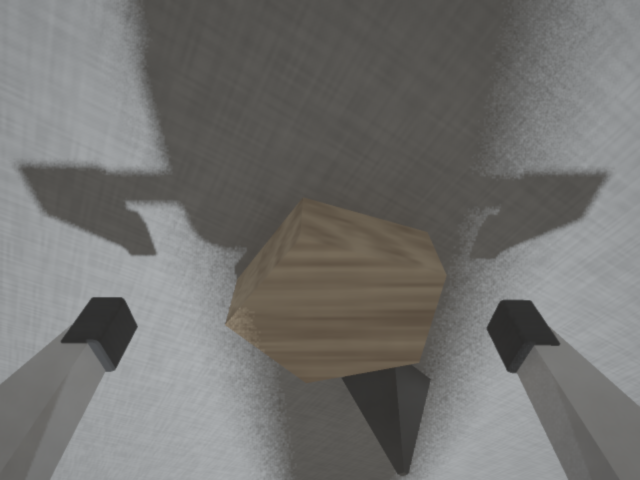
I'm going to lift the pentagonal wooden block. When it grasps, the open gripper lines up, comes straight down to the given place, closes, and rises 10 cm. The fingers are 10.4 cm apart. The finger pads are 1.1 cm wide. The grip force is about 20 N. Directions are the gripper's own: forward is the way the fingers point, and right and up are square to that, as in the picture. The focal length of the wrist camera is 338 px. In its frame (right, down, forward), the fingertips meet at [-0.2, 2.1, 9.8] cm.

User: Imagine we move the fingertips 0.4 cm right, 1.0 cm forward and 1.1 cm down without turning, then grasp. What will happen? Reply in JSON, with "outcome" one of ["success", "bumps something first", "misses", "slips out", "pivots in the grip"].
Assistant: {"outcome": "success"}

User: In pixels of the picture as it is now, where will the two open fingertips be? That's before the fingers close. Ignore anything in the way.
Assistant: [168, 312] and [480, 314]

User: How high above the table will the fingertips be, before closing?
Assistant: 1.5 cm

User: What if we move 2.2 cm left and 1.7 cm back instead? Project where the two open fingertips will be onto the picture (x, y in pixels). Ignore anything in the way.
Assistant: [13, 365] and [433, 366]

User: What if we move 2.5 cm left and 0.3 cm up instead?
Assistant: [39, 304] and [408, 306]
